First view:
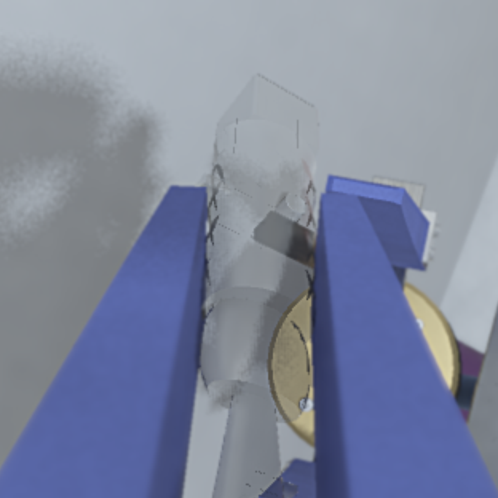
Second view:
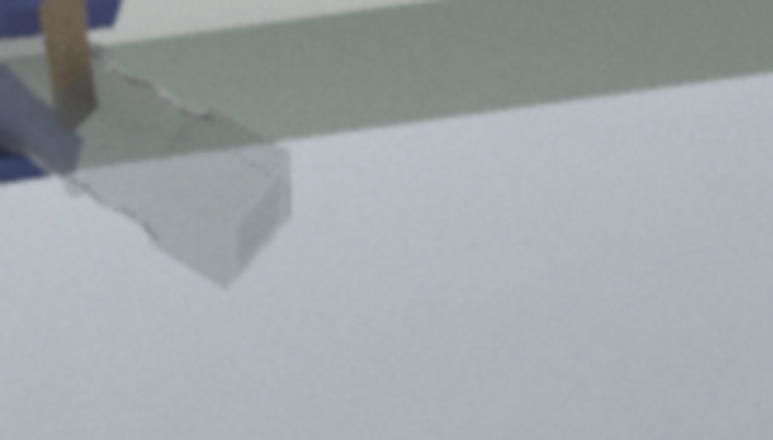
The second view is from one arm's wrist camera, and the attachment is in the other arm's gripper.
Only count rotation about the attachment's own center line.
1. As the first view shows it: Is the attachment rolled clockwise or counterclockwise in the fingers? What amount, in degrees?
Clockwise, 31 degrees
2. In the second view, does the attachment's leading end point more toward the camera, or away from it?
Toward
